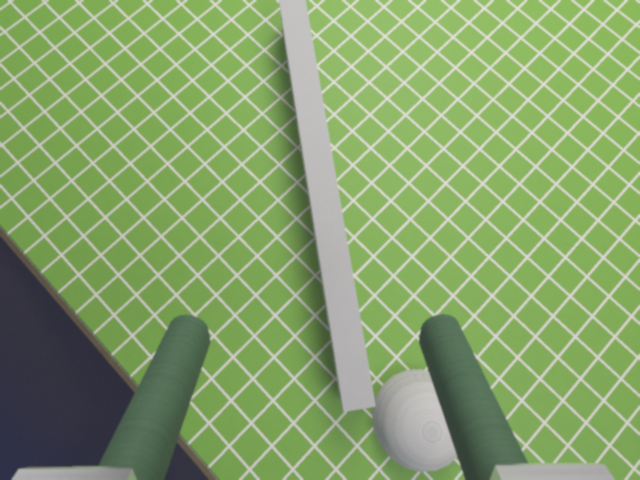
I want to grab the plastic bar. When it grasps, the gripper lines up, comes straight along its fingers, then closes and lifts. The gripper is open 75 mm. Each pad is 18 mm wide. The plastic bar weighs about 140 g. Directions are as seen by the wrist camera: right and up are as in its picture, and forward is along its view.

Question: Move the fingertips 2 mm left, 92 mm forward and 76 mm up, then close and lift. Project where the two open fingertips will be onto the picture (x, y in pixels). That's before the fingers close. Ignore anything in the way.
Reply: (251, 168) and (375, 169)

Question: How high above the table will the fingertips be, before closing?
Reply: 42 mm

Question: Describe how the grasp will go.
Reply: The fingers miss it, and close on air.

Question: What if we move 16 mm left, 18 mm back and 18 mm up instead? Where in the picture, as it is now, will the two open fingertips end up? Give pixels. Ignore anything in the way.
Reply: (139, 289) and (382, 289)
